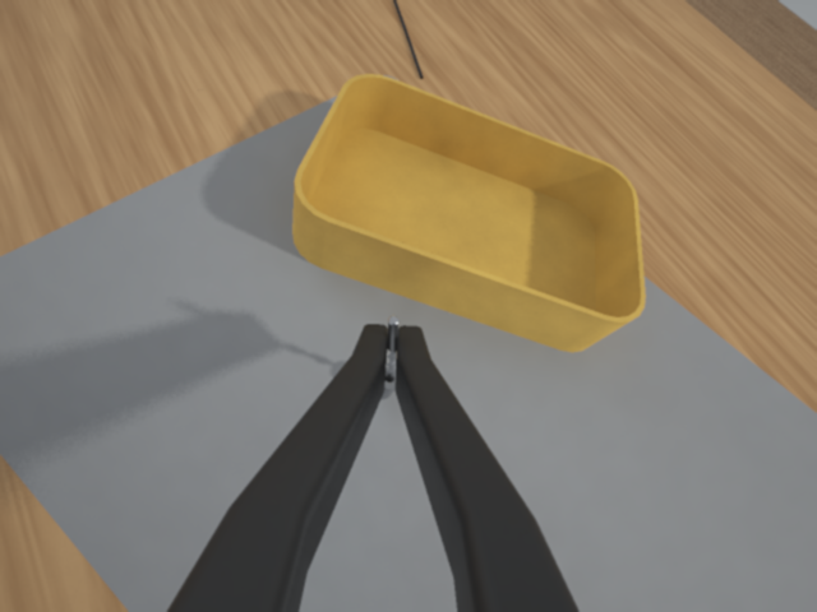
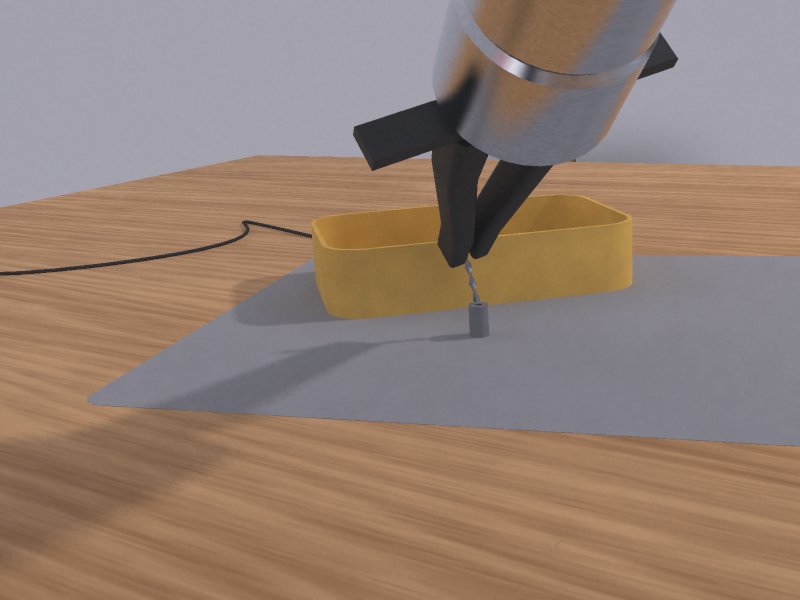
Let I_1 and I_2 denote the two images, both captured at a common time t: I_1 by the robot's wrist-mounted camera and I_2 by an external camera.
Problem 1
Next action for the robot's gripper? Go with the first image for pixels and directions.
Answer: Tilt the gripped drill bit's tail end 12° right, pivoting on its lower end. Move the gripped drill bit 1.4 mm toward the bottom of the picture. Then slide it straight in.
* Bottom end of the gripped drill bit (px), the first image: (390, 373)
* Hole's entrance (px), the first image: (389, 378)
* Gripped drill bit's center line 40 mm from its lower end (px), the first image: (392, 331)
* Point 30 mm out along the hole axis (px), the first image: (408, 350)
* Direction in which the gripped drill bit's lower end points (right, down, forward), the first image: [-0.04, 0.49, 0.87]
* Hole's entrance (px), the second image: (478, 304)
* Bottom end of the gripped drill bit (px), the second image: (476, 301)
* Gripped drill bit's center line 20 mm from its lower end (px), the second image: (467, 262)
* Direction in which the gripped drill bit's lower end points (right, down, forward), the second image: [0.25, 0.91, 0.34]
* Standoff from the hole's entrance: 1.3 mm
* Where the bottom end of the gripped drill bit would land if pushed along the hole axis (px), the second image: (476, 303)
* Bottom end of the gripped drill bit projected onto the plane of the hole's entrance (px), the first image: (390, 374)
